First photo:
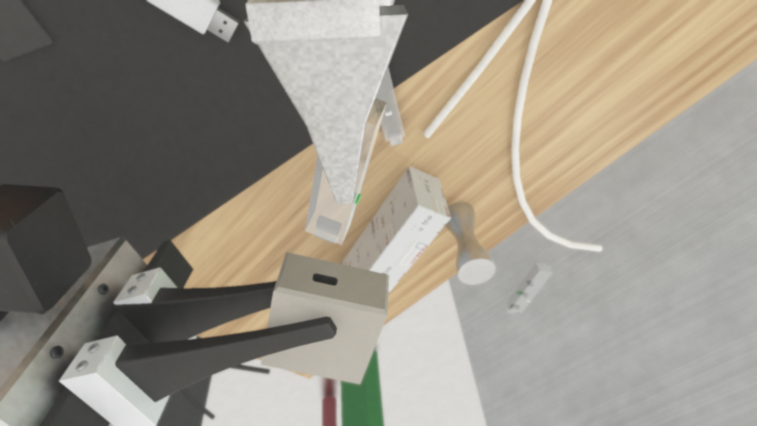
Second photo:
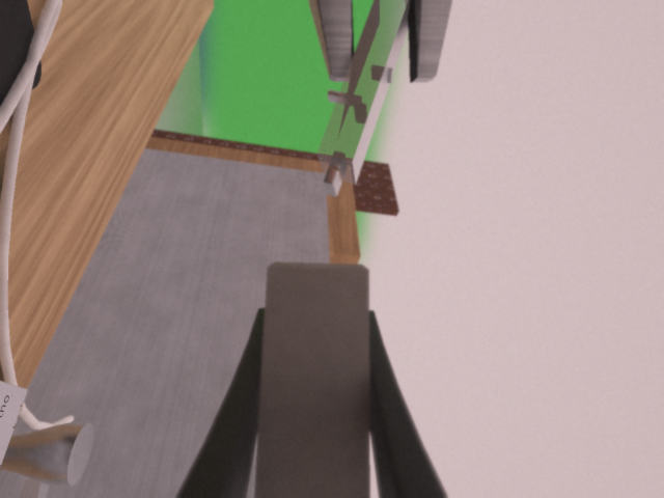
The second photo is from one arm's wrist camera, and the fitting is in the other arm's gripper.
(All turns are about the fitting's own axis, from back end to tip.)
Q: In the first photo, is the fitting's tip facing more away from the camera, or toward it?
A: away
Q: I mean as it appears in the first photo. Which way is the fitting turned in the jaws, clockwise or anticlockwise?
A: clockwise
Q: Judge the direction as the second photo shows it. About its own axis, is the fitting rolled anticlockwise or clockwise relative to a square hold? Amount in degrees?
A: 14° anticlockwise
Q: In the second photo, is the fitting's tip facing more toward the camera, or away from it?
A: toward
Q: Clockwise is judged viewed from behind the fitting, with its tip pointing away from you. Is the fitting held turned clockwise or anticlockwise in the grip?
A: clockwise
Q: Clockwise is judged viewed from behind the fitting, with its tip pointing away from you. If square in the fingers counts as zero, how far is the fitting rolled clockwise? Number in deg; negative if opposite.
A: +14
